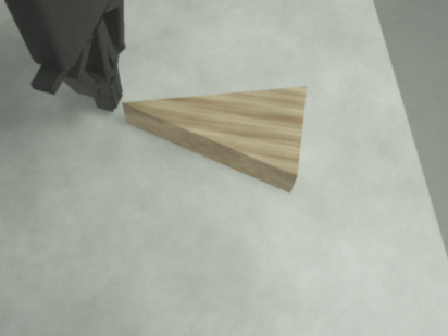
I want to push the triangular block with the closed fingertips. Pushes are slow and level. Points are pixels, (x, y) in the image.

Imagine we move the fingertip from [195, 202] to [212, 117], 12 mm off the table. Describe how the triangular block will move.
It slides, and turns clockwise by about 35° (seen from above).
